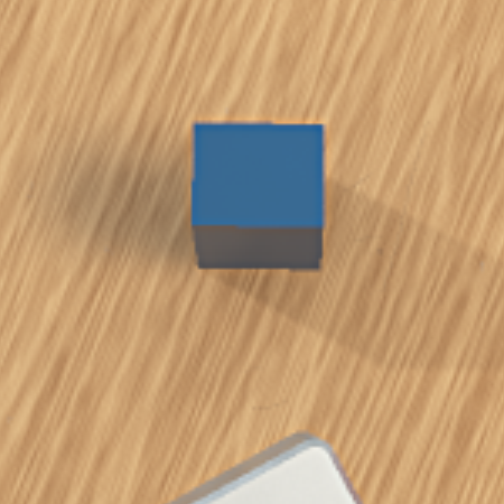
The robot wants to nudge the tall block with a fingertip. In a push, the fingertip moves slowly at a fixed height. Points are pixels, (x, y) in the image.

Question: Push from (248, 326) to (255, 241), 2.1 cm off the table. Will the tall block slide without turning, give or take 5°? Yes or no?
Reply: Yes
